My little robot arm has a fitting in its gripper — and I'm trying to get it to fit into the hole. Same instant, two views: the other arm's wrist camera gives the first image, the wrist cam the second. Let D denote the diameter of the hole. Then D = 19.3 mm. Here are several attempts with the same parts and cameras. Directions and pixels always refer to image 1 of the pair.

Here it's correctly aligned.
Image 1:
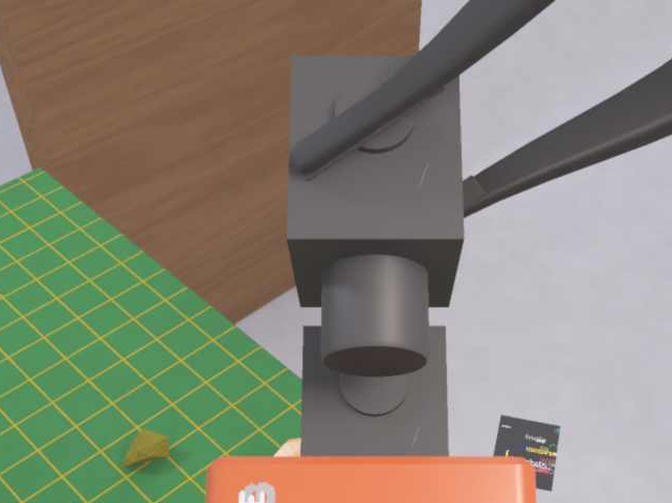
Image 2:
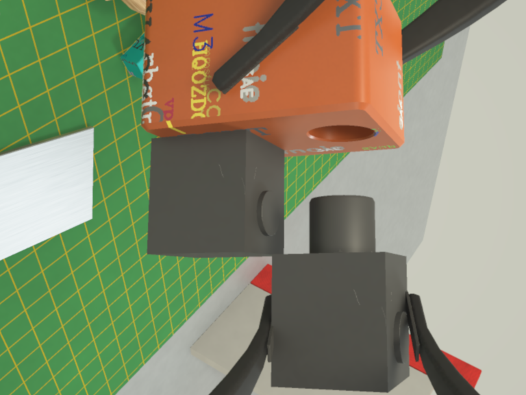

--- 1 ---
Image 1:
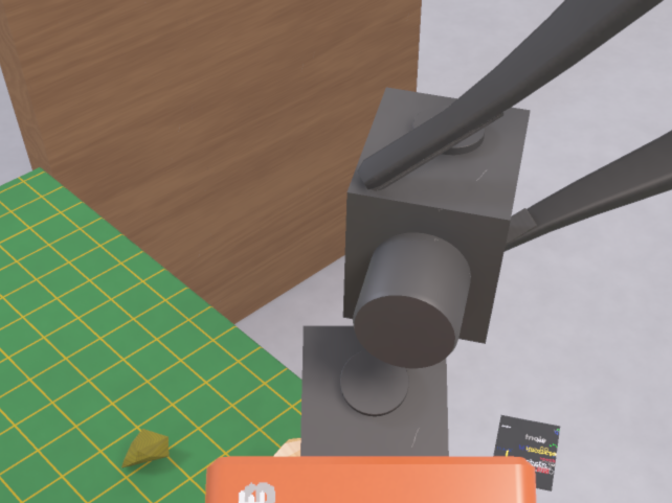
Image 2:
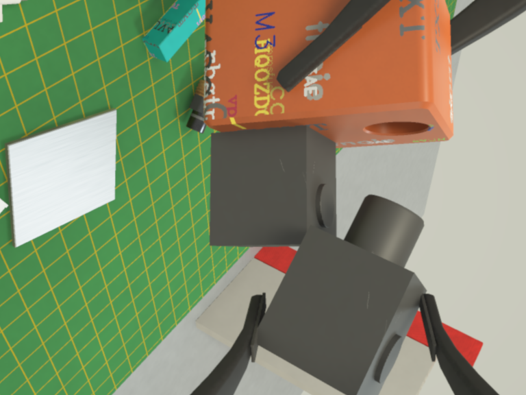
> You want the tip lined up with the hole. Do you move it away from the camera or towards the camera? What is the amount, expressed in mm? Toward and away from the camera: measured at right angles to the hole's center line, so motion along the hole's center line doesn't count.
0.0 mm
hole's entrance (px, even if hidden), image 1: (375, 472)

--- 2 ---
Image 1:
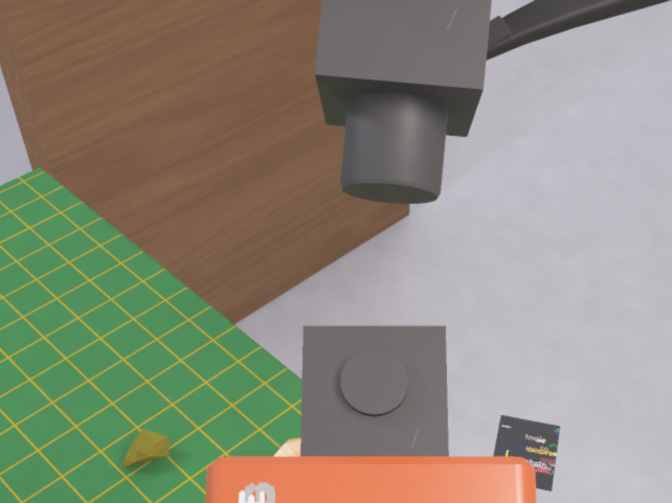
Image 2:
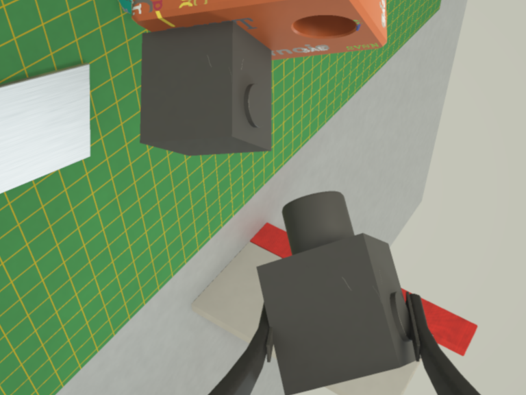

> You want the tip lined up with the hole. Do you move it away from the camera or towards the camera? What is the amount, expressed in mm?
3.3 mm towards
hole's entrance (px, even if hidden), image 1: (375, 472)

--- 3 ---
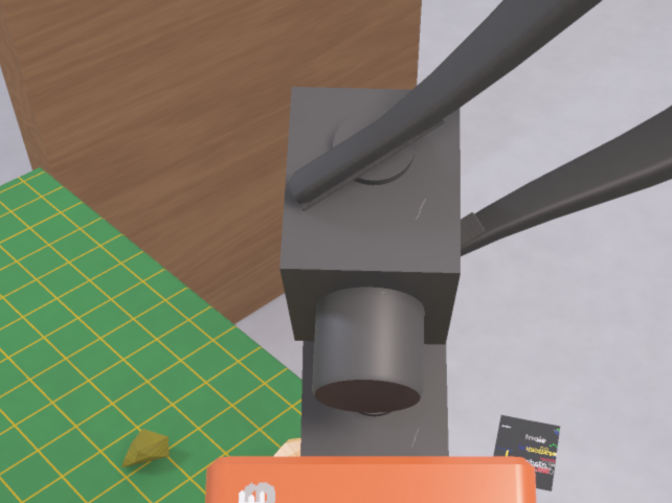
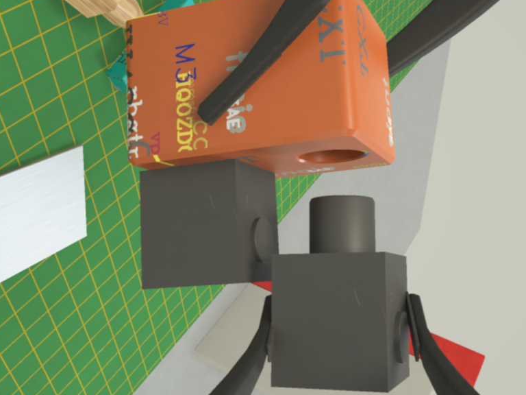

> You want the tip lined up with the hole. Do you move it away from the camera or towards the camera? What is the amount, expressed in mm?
2.0 mm away
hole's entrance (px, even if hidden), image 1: (375, 472)

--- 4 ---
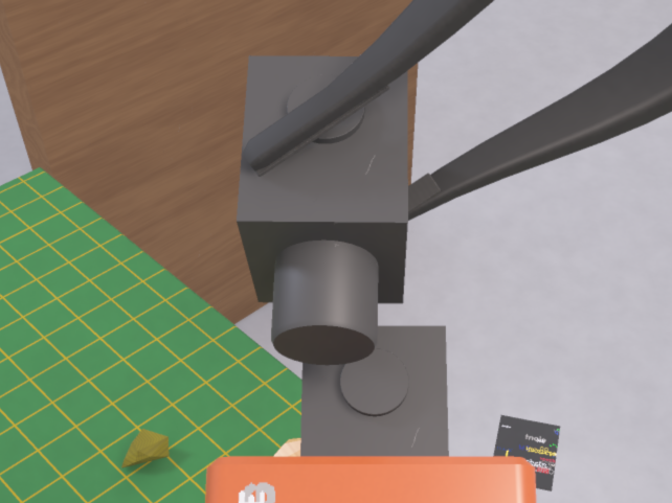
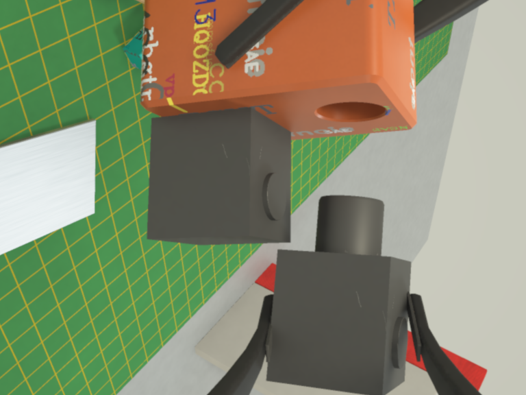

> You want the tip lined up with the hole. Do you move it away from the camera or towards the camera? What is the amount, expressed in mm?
3.0 mm towards
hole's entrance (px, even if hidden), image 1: (375, 472)

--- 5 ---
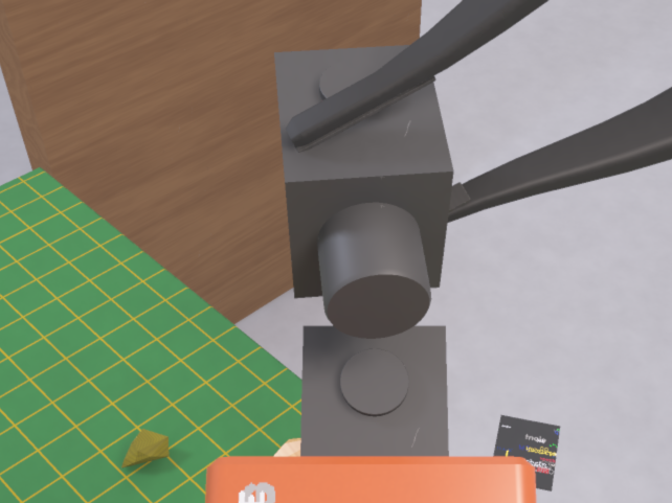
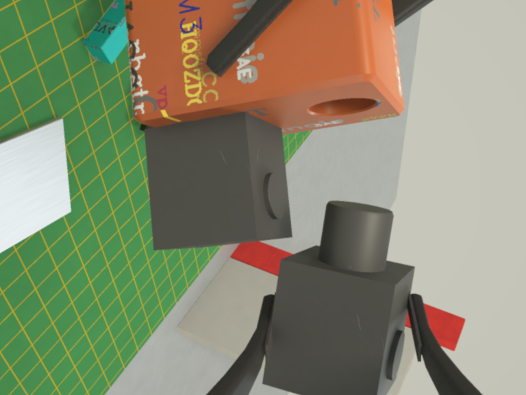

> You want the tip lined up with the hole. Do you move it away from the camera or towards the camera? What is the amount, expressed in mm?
2.1 mm away
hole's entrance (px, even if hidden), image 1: (375, 472)
